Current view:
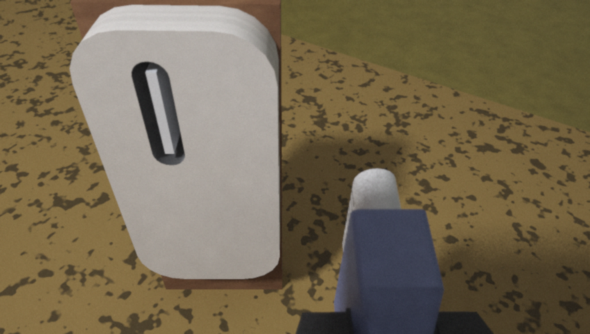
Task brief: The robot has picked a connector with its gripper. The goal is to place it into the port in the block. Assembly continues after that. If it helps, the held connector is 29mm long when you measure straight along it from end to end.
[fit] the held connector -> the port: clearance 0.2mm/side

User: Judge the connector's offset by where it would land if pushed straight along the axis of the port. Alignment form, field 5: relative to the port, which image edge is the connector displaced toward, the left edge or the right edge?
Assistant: Right edge
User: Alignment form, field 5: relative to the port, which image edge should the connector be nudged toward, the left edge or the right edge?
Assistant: Left edge
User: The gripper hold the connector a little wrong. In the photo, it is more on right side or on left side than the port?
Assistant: Right side
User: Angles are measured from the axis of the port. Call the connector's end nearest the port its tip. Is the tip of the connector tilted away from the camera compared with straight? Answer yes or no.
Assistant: no
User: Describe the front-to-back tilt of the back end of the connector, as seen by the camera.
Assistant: Leaning away from the camera
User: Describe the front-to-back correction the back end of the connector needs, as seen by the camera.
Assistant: Leaning toward the camera
